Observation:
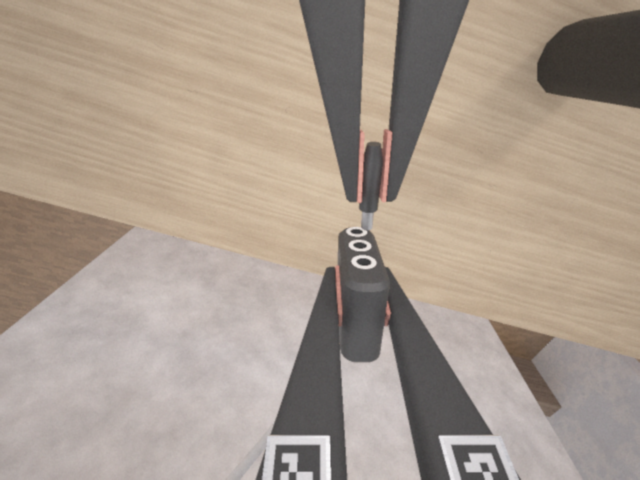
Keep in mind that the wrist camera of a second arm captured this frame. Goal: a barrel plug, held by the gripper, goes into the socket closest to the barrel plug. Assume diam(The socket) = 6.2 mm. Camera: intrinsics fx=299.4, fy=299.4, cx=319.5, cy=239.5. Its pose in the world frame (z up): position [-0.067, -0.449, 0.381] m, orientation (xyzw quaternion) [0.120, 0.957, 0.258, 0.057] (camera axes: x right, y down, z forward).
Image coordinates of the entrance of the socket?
[356, 231]

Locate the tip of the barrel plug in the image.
[366, 228]

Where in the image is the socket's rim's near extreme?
[356, 234]

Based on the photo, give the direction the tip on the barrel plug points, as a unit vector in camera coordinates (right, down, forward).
[0.02, 0.81, 0.59]

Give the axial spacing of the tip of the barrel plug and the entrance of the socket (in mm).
3 mm

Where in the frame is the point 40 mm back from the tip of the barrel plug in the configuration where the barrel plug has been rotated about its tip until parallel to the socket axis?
[373, 140]

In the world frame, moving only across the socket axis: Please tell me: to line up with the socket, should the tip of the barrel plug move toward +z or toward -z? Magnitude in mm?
-z, 2 mm

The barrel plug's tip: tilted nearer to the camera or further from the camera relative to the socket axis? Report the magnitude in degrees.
Further, 8°

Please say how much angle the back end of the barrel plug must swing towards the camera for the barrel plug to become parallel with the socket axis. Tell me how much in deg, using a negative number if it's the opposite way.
-8

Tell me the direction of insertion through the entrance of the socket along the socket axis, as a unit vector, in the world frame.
[0.26, 0.97, 0.03]

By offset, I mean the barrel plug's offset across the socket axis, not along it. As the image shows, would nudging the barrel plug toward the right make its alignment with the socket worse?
Yes

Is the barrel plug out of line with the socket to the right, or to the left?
right

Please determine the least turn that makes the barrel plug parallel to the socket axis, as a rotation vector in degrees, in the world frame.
[7, -2, -1]

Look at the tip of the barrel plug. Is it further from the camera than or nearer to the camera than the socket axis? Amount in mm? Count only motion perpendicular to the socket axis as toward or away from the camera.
Nearer, 1 mm

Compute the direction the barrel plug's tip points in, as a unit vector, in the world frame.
[0.25, 0.96, -0.10]
